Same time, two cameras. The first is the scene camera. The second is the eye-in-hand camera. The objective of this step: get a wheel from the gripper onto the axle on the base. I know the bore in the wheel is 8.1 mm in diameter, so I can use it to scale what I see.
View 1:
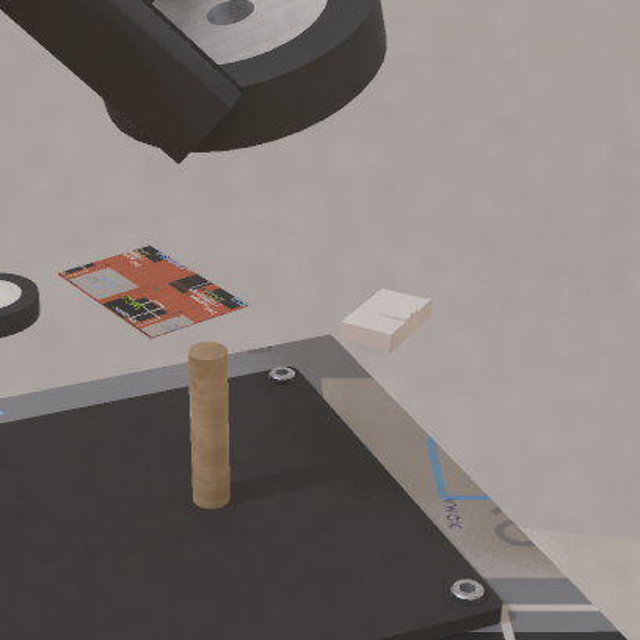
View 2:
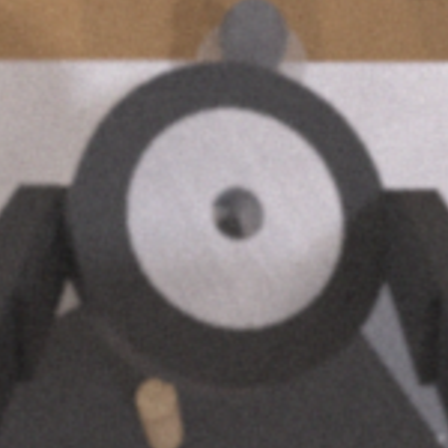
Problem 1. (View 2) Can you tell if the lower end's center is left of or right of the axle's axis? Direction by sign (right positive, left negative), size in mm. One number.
13
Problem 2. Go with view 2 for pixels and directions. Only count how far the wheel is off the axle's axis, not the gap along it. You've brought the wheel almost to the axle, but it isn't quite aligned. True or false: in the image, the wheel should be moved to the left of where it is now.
True
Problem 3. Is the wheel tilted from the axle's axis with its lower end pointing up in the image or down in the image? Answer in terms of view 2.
up
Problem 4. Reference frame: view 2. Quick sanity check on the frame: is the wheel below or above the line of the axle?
Above
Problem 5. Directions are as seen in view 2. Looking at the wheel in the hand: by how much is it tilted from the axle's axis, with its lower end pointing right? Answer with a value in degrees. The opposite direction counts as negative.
-15
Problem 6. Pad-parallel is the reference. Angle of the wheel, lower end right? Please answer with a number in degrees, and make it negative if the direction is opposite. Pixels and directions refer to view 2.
-15
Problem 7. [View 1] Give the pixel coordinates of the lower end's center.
(244, 70)
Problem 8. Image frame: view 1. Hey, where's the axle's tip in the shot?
(207, 350)
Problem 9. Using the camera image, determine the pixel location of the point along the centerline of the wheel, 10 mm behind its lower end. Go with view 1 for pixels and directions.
(231, 19)
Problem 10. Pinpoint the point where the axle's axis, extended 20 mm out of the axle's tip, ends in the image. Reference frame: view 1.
(205, 259)
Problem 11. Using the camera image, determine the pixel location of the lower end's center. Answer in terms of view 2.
(218, 231)
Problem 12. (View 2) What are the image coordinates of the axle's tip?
(156, 398)
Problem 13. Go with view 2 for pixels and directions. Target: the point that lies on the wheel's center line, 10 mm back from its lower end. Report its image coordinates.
(235, 215)
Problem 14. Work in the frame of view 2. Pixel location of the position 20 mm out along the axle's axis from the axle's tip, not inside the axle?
(150, 372)
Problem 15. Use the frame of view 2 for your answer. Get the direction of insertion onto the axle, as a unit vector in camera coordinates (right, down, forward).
[-0.02, 0.54, 0.84]
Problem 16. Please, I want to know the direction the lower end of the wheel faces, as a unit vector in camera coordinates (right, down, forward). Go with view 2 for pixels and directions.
[-0.27, 0.40, 0.88]
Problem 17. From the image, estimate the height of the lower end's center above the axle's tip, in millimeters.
62 mm
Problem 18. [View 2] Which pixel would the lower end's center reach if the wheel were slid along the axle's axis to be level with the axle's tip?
(219, 346)
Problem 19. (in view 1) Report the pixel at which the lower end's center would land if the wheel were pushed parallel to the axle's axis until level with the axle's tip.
(247, 386)
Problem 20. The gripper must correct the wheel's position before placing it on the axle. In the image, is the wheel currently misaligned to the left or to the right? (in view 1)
To the right
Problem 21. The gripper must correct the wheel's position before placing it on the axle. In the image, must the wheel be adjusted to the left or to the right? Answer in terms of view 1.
To the left
